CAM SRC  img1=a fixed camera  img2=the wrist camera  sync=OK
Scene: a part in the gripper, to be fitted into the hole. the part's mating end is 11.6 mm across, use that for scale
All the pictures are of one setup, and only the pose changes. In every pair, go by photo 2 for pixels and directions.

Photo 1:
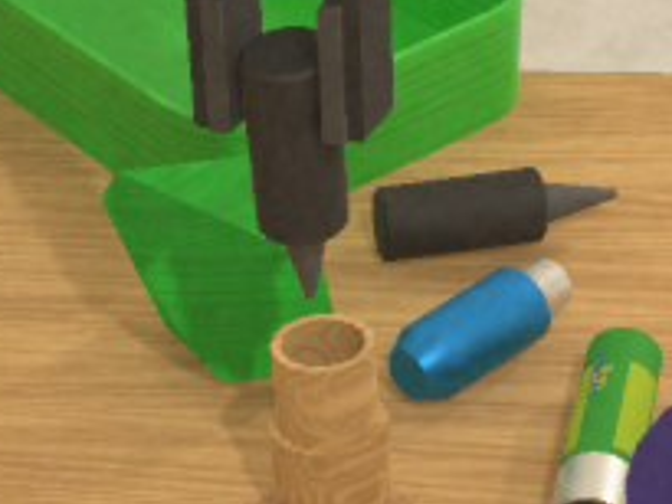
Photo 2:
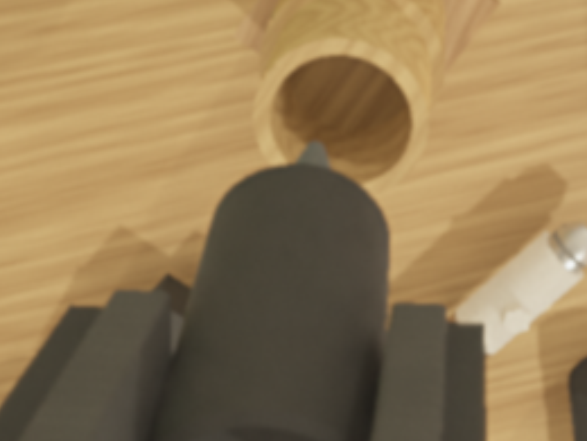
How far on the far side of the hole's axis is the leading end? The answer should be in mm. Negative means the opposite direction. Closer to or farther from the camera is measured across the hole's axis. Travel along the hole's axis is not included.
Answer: -0.1
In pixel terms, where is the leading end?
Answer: [315, 149]
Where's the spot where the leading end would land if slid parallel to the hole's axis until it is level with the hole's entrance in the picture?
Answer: [323, 116]

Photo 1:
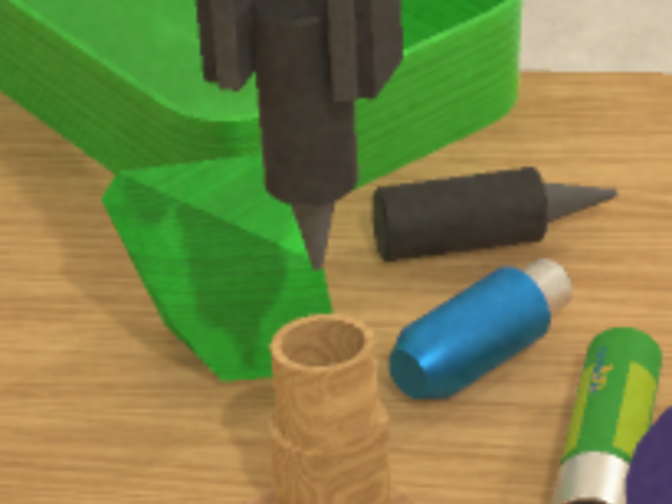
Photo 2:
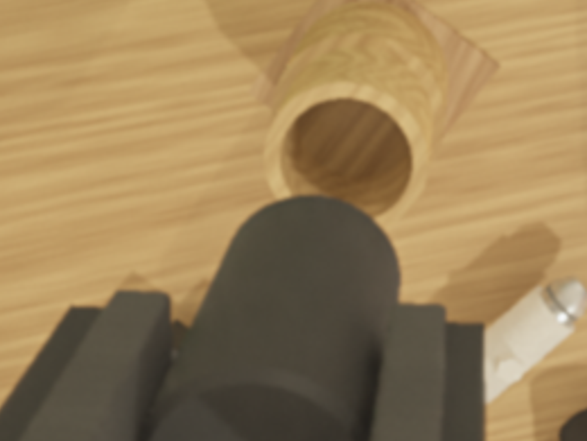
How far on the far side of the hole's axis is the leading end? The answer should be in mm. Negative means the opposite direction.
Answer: 0.0
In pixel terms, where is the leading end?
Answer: [332, 210]
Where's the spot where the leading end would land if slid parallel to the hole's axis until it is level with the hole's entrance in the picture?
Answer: [346, 161]
